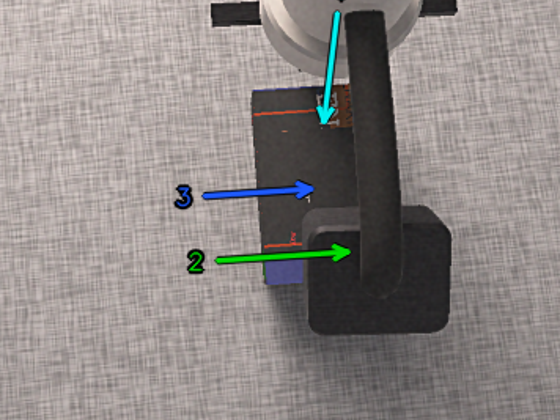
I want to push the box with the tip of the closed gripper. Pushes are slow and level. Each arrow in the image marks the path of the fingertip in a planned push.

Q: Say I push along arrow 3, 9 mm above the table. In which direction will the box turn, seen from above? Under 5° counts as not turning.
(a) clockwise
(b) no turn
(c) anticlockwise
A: b
